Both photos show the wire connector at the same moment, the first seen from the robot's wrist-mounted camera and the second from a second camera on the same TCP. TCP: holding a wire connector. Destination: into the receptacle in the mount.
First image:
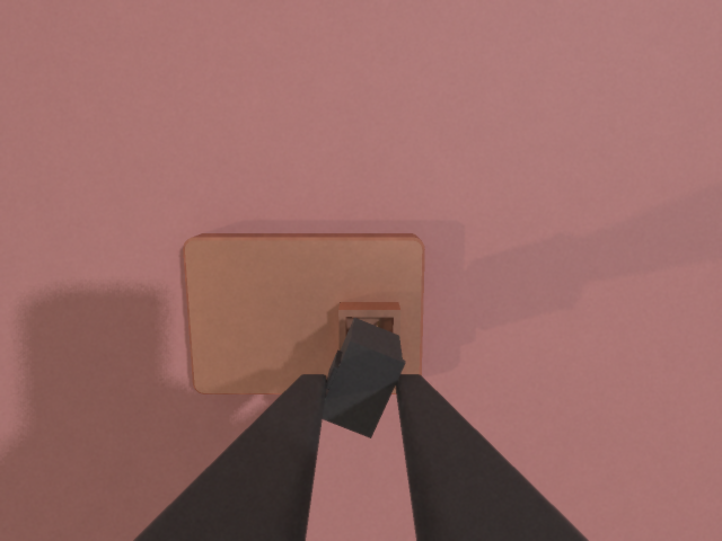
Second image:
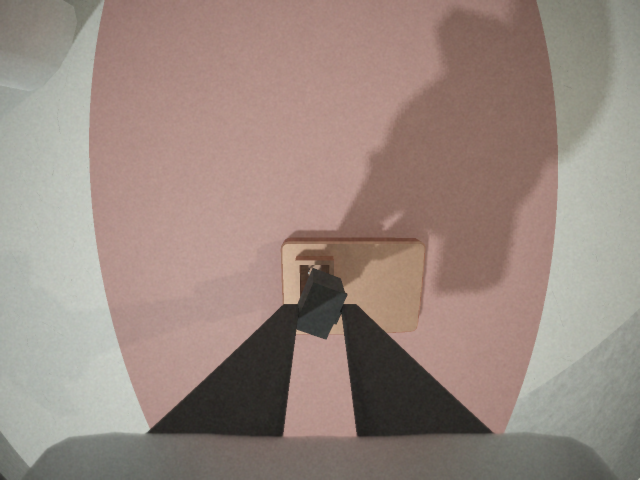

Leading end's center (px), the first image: (363, 356)
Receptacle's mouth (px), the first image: (369, 349)
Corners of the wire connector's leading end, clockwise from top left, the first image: (354, 316), (399, 335), (372, 395), (328, 378)
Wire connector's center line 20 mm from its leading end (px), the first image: (361, 385)
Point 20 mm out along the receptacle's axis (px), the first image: (370, 375)
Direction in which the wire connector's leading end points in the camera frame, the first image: [0.03, -0.20, 0.98]
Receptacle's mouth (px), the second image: (314, 285)
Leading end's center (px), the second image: (318, 291)
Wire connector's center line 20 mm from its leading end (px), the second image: (319, 308)
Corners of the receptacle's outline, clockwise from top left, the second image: (299, 264), (329, 264), (329, 304), (300, 304)
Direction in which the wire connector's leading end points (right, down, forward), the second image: [-0.03, -0.20, 0.98]
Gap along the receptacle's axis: 8.0 mm
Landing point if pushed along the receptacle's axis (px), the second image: (318, 286)
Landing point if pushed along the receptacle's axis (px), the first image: (363, 347)

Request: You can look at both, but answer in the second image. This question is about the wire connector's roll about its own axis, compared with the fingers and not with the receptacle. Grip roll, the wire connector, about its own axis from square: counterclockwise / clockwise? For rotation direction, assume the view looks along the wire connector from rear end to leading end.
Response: Clockwise

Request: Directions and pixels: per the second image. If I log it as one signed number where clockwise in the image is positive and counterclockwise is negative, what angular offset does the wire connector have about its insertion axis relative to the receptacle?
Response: 22°

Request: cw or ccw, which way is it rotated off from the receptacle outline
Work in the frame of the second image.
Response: cw

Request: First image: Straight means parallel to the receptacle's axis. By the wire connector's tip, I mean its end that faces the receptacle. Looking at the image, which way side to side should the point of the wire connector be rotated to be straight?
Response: Left
